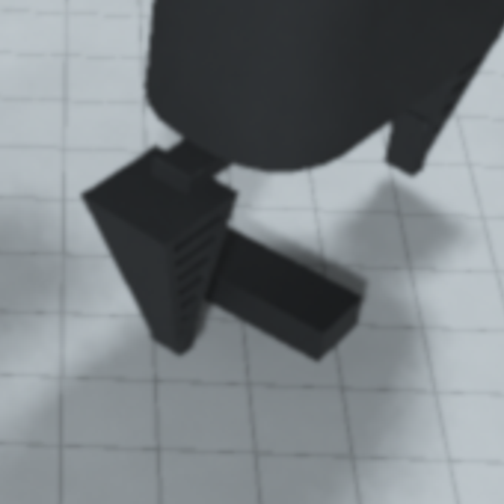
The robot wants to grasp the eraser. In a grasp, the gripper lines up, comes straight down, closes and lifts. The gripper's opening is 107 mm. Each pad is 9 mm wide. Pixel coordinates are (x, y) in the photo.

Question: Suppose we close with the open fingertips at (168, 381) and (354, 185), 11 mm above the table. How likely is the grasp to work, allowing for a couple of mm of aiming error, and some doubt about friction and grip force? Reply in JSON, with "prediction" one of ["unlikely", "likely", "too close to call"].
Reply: {"prediction": "too close to call"}
